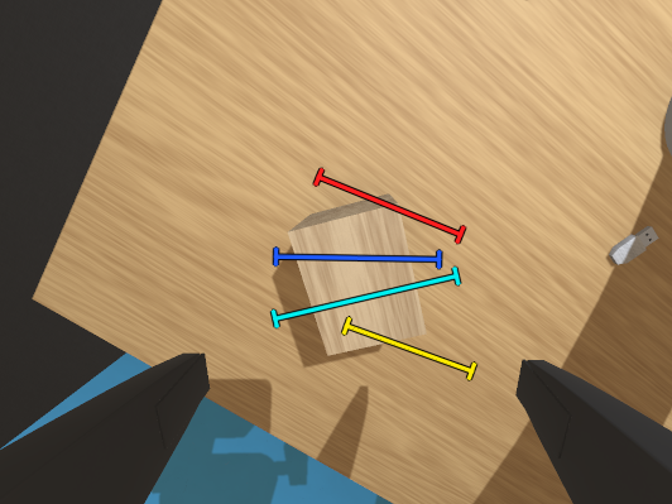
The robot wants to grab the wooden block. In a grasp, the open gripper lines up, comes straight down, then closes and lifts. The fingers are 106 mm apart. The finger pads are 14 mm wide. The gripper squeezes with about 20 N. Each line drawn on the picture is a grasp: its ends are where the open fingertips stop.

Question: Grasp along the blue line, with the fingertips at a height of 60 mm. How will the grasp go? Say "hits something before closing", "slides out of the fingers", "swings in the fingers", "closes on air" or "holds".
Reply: holds
